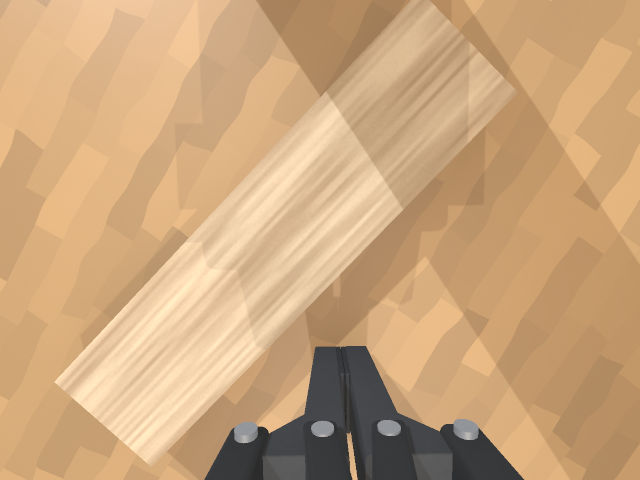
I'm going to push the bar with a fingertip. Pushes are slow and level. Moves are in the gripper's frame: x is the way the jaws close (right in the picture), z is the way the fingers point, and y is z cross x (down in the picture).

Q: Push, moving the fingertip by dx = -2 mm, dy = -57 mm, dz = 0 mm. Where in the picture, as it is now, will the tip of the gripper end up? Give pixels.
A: (332, 203)

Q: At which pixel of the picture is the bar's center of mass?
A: (281, 239)

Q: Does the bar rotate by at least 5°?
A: Yes.
